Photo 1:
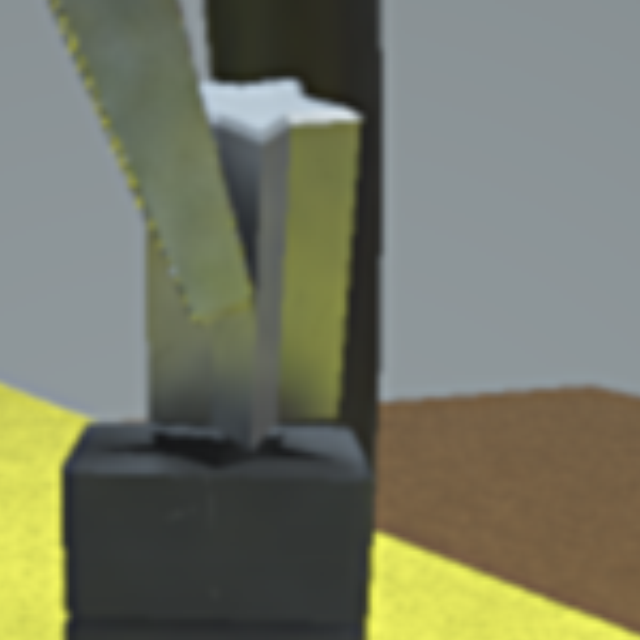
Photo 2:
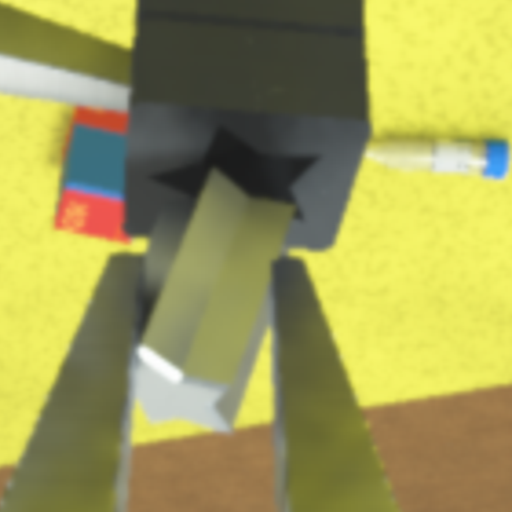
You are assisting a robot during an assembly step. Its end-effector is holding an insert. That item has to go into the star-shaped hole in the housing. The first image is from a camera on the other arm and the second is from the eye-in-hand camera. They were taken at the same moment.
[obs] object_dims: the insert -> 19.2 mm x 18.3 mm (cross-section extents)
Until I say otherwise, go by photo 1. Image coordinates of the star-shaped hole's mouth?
[217, 447]
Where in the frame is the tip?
[238, 411]
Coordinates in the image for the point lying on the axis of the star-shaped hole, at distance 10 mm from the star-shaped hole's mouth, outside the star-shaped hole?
[219, 346]
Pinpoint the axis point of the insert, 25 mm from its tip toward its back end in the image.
[246, 153]
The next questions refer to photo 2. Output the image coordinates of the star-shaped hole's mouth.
[239, 183]
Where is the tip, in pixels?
[237, 215]
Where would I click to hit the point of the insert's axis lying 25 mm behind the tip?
[178, 367]
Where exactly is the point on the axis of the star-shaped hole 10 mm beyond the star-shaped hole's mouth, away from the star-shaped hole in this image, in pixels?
[238, 245]
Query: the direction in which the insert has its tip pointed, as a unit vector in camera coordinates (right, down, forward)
[0.30, -0.82, 0.49]
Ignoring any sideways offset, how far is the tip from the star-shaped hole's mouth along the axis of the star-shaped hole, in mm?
3.7 mm
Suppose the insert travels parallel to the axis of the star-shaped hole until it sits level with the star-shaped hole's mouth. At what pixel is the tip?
[237, 193]
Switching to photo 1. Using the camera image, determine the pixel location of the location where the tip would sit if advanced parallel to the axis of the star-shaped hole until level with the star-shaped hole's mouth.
[237, 448]
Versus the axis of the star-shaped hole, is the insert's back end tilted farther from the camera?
No
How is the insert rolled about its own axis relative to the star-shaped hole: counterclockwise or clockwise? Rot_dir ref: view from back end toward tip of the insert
Counterclockwise
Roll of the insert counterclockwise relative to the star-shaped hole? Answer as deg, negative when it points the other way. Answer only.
7
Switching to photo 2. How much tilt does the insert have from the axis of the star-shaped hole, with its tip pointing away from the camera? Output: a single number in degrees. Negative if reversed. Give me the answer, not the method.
2
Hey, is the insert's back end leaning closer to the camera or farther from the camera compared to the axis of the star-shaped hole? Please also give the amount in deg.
Closer, 2 degrees
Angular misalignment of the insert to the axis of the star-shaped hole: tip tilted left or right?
Right
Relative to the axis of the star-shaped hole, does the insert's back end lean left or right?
Left
